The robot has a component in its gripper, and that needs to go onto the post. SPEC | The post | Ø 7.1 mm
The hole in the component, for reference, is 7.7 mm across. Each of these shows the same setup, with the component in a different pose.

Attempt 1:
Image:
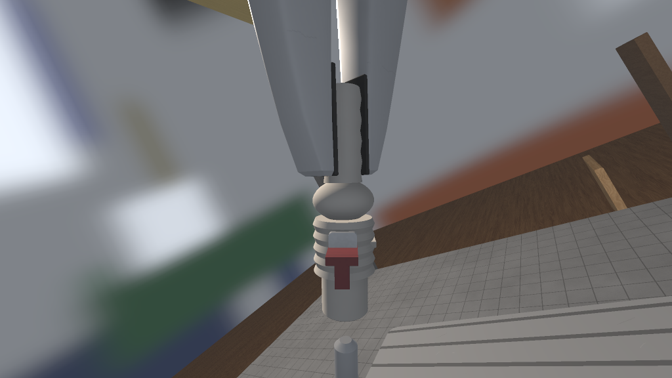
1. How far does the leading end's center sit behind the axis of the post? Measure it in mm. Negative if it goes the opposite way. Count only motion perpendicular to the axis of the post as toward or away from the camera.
0.0
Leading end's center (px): (345, 308)
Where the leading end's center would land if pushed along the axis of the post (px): (345, 339)
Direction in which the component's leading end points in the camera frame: [0.02, 1.00, 0.07]

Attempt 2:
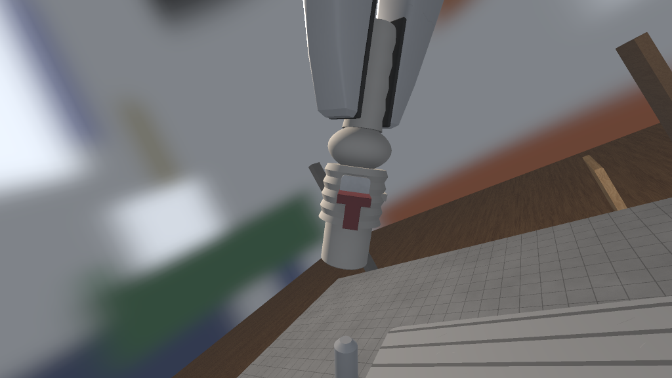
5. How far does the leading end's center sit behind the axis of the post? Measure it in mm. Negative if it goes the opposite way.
0.0
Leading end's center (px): (343, 259)
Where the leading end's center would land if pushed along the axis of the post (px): (345, 339)
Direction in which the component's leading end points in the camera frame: [-0.13, 0.98, 0.12]

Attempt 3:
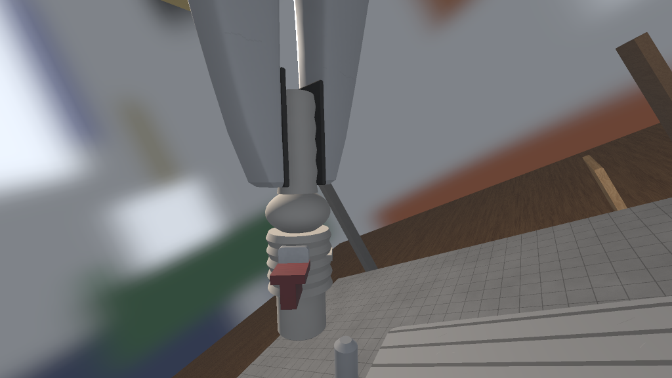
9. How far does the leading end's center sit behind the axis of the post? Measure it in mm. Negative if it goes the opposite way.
-3.2
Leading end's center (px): (302, 325)
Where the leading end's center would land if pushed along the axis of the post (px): (303, 349)
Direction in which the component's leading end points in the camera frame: [0.03, 1.00, 0.06]

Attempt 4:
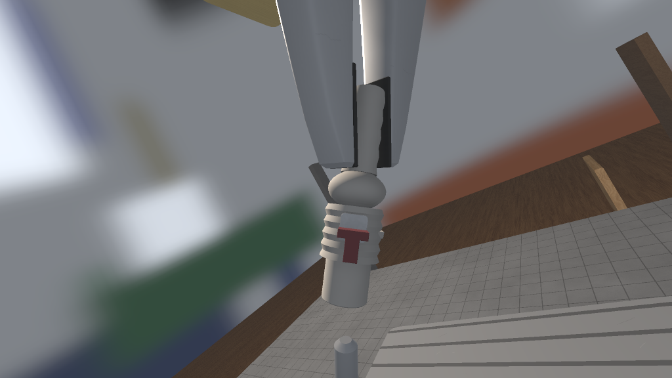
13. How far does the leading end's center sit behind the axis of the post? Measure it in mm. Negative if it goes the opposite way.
-0.2
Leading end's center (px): (344, 299)
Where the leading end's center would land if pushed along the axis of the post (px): (345, 340)
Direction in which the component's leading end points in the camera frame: [-0.12, 0.99, -0.08]

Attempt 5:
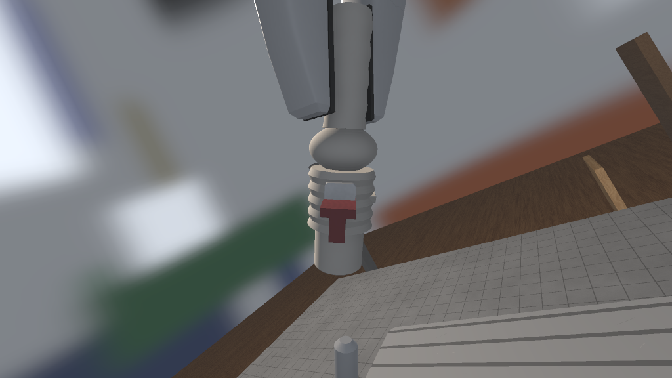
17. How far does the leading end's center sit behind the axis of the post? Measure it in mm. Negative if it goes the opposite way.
-1.6
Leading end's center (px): (337, 262)
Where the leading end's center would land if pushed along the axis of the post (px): (339, 343)
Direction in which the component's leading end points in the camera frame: [-0.04, 0.97, 0.22]

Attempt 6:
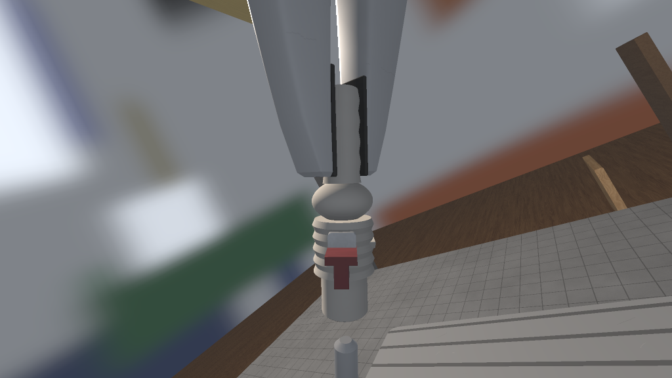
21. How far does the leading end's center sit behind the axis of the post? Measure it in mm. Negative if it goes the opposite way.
0.0
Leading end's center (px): (344, 309)
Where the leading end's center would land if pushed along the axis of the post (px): (345, 339)
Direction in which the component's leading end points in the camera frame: [0.03, 1.00, 0.06]

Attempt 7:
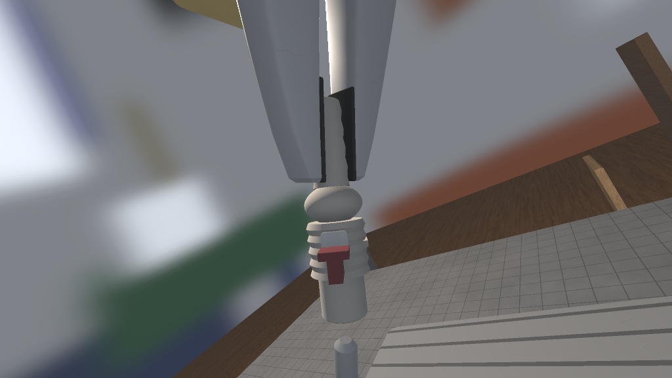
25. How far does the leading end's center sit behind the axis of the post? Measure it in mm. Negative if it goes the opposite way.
0.0
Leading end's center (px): (344, 312)
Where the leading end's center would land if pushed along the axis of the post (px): (345, 339)
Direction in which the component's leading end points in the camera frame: [0.11, 0.99, -0.05]

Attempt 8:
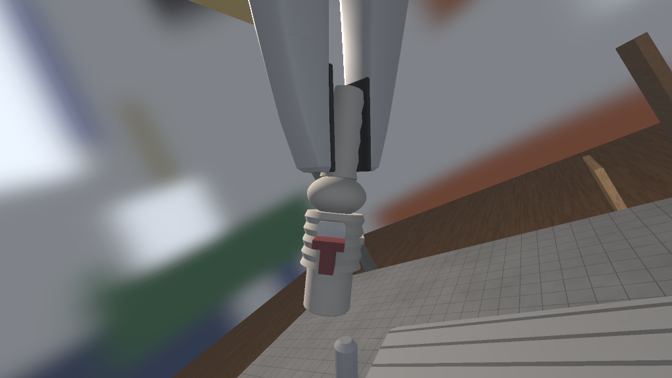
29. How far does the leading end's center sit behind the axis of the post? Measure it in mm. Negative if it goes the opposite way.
-1.0
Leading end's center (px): (326, 306)
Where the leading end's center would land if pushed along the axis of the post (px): (327, 342)
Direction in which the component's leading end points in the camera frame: [-0.09, 0.99, -0.04]
